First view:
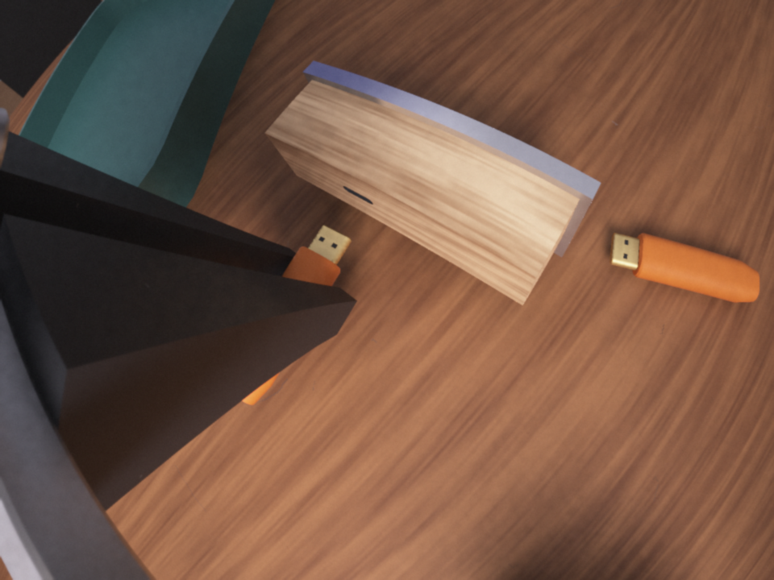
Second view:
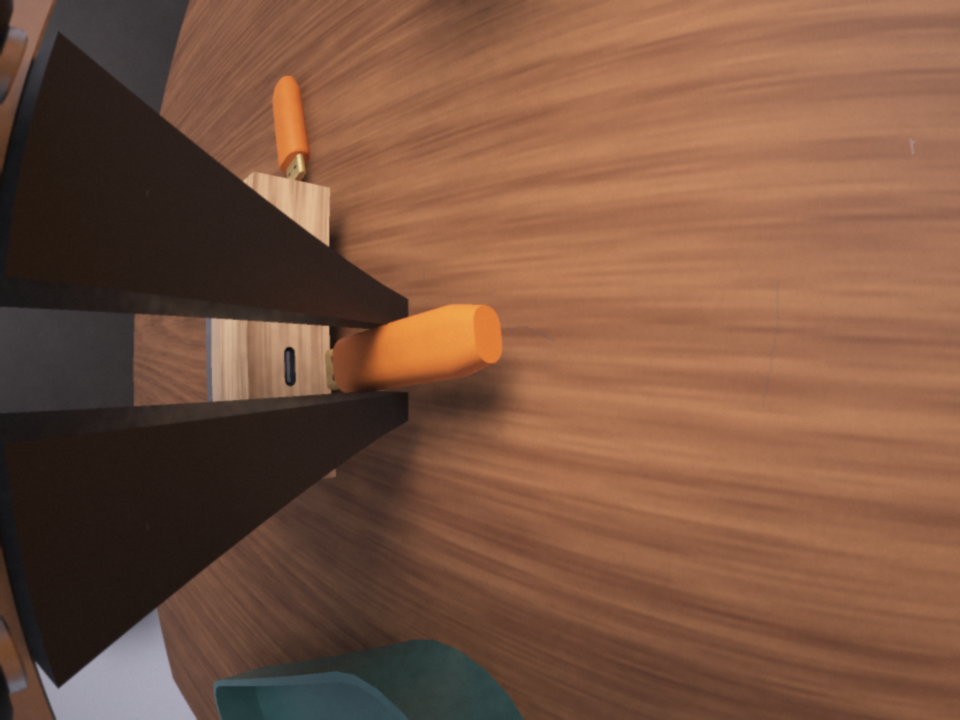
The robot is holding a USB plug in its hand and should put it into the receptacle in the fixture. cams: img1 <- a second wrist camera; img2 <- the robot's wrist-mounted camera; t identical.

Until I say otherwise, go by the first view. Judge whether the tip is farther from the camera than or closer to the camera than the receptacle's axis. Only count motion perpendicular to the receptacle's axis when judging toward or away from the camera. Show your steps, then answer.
The first view: tip at [337, 232], receptacle at [357, 195]
The second view: tip at [330, 370], receptacle at [289, 366]
Let g be the gap along the axis, d the offset away from the first view's camera, and s the offset to the right in the first view
s ≈ 1.4 mm
In the first view it looks 9.7 mm out along the axis: 0.97 g + 0.26 d = 9.7
In the second view it looks 8.2 mm out along the axis: 0.45 g + 0.73 d + 0.51 s = 8.2
Solving: g = 8.7 mm, d = 4.9 mm
So: Farther
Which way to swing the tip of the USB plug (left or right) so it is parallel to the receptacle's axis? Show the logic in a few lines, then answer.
Tip at [337, 232]
10 mm back along its center line: [314, 269]
If it were straight, that would be at [311, 267]
The difference has a component of 2.7 px right
At about 4.38 px/mm, that's 2.7 / 4.38 = 0.6 mm
Its back end leans asin(0.6 / 10) = 3° that way, so its tip points left
So: Right
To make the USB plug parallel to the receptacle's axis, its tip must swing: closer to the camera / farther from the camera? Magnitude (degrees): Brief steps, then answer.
If it were straight, the USB plug would be seen about 81° from end-on
It's seen about 79° from end-on
Its back end leans 81 - 79 = 2° closer to the camera, so its tip points farther from the camera
So: Closer, 2°
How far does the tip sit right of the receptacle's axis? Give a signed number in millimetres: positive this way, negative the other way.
1.4
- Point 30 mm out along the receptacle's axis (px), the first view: [277, 305]
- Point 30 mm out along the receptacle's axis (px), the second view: [369, 357]
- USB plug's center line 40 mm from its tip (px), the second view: [469, 338]
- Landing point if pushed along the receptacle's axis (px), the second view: [310, 371]
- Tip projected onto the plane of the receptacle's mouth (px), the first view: [359, 203]
